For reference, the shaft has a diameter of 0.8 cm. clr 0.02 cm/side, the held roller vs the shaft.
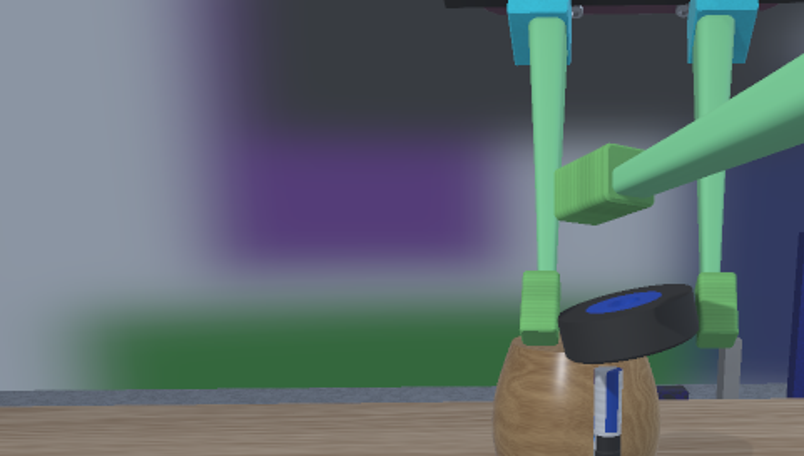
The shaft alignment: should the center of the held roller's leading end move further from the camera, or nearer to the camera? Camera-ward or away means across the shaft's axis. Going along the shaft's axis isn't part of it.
further
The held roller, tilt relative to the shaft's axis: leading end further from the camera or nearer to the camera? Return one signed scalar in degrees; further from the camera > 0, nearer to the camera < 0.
3.8
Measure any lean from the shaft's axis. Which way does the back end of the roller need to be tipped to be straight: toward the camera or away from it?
The back end needs to be tipped away from the camera.
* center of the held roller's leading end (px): x=632, y=342
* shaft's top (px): x=608, y=369
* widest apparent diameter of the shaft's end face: 28 px
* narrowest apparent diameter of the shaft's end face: 6 px
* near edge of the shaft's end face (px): x=608, y=372
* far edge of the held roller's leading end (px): x=630, y=328
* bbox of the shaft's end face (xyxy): [594, 366, 622, 372]
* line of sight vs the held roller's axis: 76.6°
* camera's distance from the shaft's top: 21.5 cm
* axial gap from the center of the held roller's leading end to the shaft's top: 11.6 mm
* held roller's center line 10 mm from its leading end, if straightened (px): x=633, y=303
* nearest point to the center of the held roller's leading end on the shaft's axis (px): x=609, y=328
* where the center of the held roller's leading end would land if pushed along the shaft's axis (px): x=630, y=387
